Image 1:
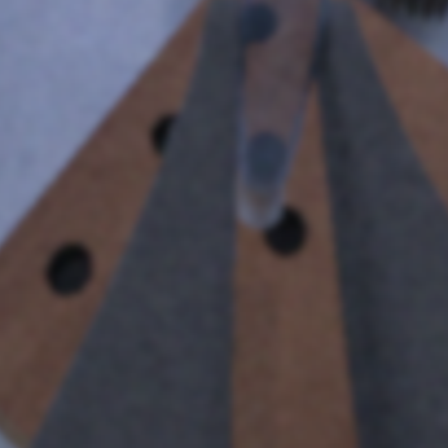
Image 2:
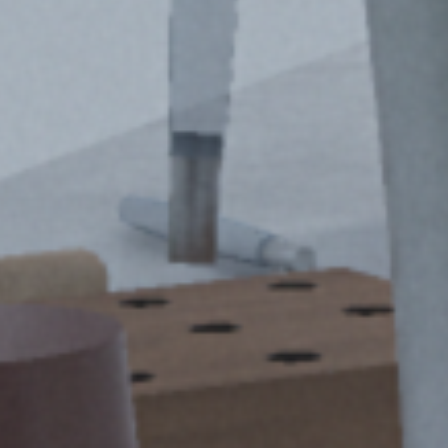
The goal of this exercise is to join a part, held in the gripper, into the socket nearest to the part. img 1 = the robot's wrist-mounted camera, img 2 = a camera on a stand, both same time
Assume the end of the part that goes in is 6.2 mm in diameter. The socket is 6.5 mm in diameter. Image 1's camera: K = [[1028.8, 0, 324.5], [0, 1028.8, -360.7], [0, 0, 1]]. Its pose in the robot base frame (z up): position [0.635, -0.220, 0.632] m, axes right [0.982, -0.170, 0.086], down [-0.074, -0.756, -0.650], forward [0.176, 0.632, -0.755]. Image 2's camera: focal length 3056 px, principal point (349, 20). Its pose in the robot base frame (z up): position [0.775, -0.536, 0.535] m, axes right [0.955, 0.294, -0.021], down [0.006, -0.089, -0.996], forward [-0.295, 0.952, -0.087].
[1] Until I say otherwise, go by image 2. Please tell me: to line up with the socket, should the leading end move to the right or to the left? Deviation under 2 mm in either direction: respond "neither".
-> Right
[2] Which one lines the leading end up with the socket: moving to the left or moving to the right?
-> Right
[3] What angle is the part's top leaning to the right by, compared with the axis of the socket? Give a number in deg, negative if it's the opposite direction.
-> 4
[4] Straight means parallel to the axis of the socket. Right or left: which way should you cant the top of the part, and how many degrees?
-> Left, 4 degrees
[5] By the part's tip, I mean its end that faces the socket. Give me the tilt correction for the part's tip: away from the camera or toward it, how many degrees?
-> Away from the camera, 6°
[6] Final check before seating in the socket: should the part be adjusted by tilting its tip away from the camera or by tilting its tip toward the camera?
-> It should be adjusted by tilting its tip 6° away from the camera.
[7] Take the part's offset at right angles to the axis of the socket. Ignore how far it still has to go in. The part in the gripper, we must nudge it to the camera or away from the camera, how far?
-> To the camera, 3.6 mm.
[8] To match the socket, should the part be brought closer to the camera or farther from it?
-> Closer
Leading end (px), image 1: (259, 204)
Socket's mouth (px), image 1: (285, 230)
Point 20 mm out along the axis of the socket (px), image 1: (294, 197)
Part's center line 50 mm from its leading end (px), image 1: (282, 24)
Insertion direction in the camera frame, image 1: [-0.09, 0.65, 0.76]
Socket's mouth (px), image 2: (214, 328)
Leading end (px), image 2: (191, 262)
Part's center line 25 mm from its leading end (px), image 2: (200, 59)
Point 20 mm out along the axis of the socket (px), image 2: (210, 165)
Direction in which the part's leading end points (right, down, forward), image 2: [-0.04, 1.00, -0.03]
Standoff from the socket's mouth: 7.5 mm
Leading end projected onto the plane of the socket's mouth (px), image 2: (193, 323)
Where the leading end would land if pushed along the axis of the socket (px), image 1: (257, 216)
